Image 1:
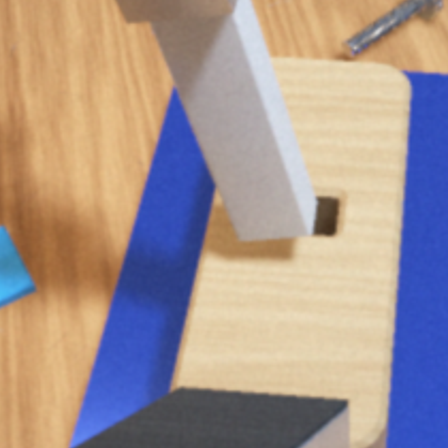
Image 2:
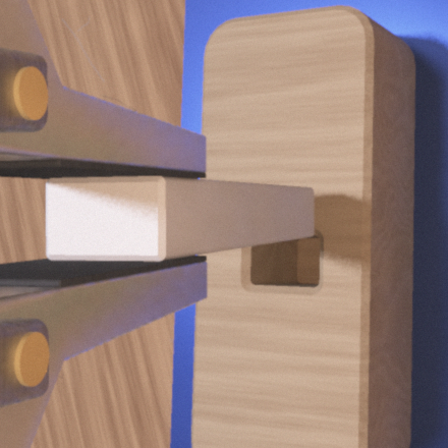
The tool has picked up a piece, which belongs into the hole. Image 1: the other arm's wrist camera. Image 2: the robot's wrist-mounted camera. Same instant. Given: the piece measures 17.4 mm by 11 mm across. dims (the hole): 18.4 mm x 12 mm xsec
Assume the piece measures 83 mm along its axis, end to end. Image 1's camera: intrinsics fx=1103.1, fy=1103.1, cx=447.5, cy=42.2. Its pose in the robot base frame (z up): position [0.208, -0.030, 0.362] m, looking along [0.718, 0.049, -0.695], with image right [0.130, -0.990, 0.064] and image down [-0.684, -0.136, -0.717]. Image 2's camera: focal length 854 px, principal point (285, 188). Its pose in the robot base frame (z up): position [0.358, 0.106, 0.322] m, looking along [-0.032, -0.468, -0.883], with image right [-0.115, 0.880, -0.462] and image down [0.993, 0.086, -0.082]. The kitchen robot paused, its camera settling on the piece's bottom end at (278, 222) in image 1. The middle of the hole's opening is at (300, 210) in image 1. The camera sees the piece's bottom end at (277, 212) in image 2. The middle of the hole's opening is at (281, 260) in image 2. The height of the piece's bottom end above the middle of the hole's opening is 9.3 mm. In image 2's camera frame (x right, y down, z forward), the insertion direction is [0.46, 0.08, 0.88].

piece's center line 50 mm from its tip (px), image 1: (218, 60)
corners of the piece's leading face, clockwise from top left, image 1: (248, 209), (314, 204), (309, 235), (241, 241)
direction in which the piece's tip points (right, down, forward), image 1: [0.14, 0.76, 0.63]
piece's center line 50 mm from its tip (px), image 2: (194, 215)
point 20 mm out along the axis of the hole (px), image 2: (237, 260)
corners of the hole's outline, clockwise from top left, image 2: (248, 234), (317, 235), (316, 287), (246, 284)
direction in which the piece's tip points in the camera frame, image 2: [0.27, 0.02, 0.96]
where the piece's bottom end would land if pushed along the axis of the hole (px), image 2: (295, 214)
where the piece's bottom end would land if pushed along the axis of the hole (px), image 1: (280, 246)
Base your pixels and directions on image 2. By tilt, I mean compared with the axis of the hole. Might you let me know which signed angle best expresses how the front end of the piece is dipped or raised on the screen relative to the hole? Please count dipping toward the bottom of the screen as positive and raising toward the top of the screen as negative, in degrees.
-3°
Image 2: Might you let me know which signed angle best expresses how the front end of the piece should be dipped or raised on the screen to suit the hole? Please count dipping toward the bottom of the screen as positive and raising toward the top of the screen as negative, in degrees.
+3°
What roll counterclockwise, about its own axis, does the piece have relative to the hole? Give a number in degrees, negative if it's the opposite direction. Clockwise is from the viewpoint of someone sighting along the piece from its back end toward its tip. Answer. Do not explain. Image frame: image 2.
1
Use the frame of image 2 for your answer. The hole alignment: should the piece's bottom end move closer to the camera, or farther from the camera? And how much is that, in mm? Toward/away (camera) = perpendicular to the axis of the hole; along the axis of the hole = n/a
farther, 3 mm
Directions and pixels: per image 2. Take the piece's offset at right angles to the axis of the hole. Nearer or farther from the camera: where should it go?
farther
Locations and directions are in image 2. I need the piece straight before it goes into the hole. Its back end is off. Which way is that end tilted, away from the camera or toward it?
Toward the camera.
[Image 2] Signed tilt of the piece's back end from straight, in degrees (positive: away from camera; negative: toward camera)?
-12°
